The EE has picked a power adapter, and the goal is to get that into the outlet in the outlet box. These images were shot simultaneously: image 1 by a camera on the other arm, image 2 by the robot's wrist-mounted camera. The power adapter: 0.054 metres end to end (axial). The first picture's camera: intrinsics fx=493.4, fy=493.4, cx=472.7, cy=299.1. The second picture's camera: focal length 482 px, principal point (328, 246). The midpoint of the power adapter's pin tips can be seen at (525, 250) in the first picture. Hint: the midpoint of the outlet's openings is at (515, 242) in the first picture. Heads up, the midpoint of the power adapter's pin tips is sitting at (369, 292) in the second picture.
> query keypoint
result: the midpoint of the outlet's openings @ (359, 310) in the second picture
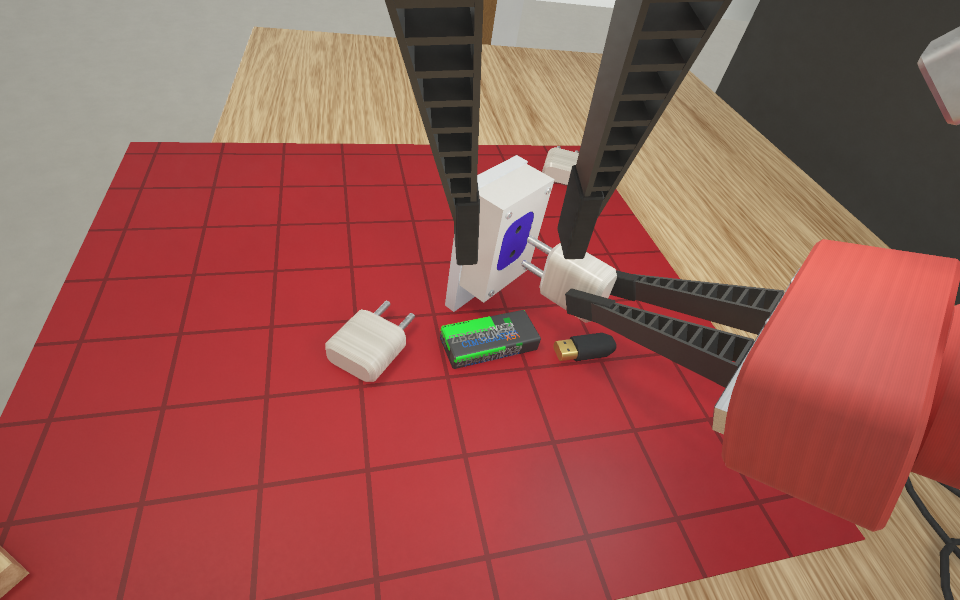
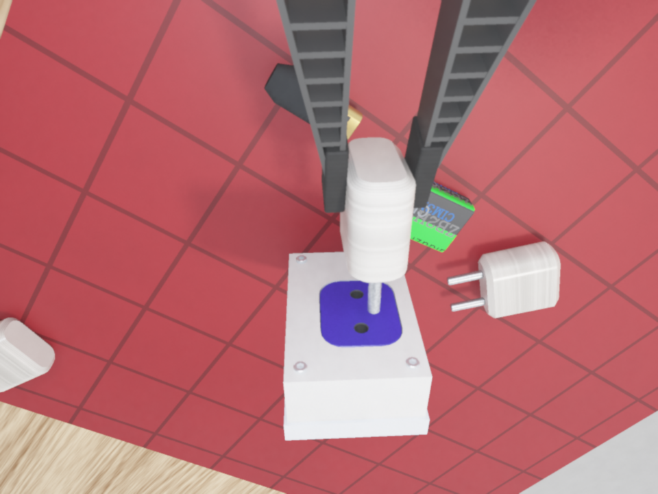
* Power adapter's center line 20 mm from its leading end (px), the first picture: (553, 267)
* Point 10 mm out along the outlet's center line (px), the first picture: (528, 250)
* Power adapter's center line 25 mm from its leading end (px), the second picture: (372, 237)
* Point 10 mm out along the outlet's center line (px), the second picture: (359, 290)
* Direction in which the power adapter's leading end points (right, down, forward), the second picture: [0.01, 0.81, 0.59]
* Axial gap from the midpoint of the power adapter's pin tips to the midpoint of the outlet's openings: 10.1 mm
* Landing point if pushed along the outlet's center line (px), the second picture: (368, 313)
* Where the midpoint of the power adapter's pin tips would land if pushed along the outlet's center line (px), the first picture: (512, 242)

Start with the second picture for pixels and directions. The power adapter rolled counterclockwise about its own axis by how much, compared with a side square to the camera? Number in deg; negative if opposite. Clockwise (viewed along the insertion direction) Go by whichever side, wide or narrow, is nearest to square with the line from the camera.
10

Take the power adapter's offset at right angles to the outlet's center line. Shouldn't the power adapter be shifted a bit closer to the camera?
No

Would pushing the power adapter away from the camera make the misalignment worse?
No

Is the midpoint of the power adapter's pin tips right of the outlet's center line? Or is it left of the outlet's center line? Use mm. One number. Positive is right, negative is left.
3.7

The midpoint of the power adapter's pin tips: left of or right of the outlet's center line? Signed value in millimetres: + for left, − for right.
-3.7
